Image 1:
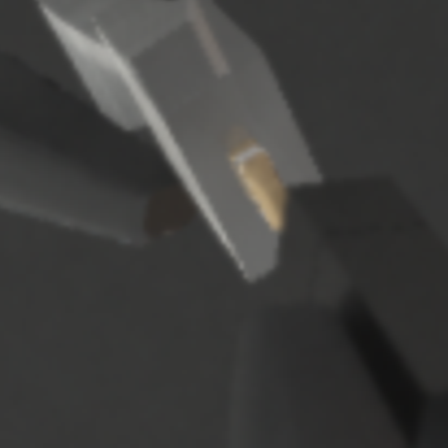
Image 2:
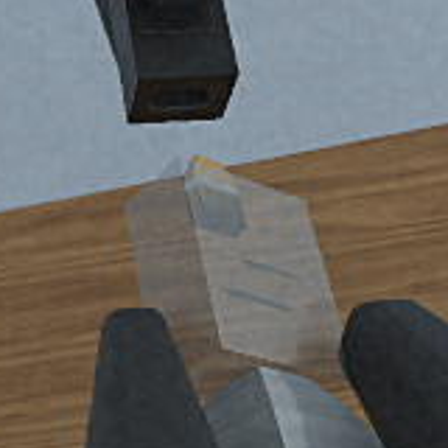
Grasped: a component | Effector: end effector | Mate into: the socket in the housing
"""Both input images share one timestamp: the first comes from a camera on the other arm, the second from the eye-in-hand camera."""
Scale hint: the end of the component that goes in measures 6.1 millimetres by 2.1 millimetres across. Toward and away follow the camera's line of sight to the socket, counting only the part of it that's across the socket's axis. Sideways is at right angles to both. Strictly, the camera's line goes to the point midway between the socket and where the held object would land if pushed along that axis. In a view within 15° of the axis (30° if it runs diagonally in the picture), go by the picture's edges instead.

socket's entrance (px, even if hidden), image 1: (325, 253)
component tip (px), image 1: (282, 208)
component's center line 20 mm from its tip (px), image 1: (201, 104)
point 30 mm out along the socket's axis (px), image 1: (209, 80)
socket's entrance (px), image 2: (181, 100)
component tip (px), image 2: (204, 162)
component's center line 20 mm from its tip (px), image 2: (241, 315)
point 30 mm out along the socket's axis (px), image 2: (223, 328)
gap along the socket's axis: 9.0 mm
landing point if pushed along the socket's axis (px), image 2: (192, 99)
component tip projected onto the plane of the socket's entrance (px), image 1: (322, 268)
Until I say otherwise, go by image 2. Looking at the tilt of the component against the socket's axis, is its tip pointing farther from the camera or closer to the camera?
farther
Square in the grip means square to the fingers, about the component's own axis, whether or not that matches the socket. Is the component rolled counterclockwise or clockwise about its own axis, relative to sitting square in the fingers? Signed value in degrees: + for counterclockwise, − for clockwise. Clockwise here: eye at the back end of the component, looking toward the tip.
-29.3
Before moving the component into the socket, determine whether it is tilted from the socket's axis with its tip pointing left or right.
left
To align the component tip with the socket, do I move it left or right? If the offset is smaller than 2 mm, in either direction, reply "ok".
ok
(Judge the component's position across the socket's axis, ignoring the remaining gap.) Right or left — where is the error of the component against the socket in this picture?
Right
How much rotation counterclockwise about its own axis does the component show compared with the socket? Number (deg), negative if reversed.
-29.4
